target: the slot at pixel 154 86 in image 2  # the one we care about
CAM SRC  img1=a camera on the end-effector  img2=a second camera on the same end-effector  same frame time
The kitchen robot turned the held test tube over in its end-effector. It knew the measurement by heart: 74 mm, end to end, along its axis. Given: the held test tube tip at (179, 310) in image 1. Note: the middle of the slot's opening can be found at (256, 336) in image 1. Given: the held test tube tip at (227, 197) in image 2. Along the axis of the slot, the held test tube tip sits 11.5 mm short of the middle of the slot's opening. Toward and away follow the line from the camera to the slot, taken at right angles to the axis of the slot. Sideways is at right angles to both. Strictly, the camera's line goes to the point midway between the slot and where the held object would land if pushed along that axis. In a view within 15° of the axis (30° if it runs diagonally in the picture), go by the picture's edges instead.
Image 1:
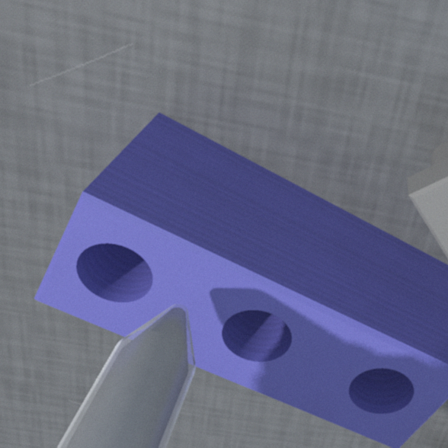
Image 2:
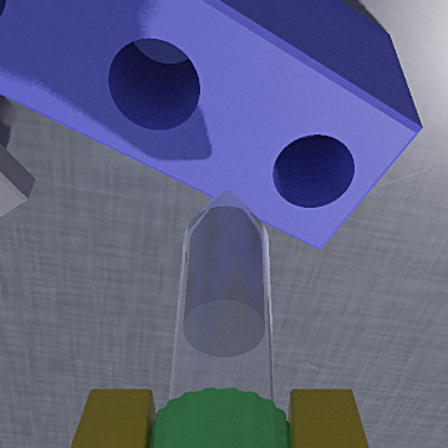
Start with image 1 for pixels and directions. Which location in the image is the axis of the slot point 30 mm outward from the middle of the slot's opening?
(229, 434)

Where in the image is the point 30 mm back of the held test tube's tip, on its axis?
(126, 420)

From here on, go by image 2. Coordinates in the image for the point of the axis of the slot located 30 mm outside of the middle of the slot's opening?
(140, 165)

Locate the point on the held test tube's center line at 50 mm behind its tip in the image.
(223, 367)

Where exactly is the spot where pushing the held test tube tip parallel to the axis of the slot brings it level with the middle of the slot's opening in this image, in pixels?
(228, 169)

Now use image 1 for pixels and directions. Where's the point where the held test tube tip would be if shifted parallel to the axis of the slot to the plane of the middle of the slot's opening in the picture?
(194, 279)

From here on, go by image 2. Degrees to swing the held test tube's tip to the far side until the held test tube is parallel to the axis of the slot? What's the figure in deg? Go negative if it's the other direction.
0

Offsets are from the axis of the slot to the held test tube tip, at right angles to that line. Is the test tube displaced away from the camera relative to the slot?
Yes

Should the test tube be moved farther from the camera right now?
No
